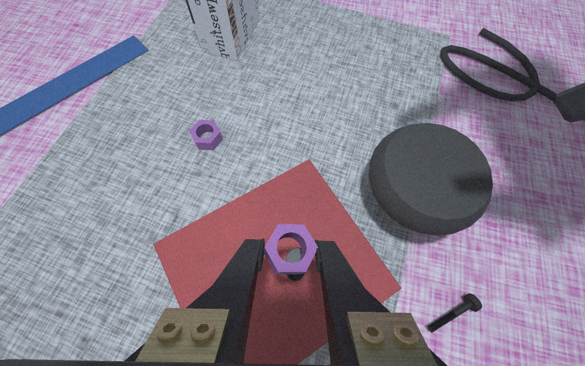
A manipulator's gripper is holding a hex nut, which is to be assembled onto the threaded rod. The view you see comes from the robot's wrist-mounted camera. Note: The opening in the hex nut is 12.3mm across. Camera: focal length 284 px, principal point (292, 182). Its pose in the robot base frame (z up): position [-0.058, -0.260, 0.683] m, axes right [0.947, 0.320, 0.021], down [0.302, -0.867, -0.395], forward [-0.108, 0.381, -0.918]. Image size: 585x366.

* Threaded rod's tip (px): (298, 259)
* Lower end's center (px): (287, 251)
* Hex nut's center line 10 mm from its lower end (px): (291, 247)
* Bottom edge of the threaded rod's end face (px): (298, 272)
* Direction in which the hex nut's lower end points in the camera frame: [-0.17, 0.38, 0.91]
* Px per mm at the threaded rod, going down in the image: 2.2
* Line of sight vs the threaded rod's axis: 9°

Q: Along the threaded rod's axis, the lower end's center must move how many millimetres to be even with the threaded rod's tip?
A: Unclear from nearly end-on: about 0 to 15 mm. A side view would help.
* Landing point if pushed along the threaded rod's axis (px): (287, 254)
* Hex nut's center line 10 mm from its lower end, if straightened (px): (288, 247)

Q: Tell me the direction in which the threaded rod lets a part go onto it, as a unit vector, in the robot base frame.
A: [0.00, 0.00, -1.00]

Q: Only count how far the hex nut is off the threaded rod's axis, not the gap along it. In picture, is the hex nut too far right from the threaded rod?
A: No

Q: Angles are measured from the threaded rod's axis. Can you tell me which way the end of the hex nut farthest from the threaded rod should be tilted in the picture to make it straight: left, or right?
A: Left

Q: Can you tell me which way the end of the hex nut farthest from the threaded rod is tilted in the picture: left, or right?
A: Right

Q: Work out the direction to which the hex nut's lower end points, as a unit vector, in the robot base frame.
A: [-0.15, -0.04, -0.99]

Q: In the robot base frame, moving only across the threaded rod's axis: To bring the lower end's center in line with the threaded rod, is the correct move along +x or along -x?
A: +x

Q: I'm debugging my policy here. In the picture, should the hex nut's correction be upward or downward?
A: Downward
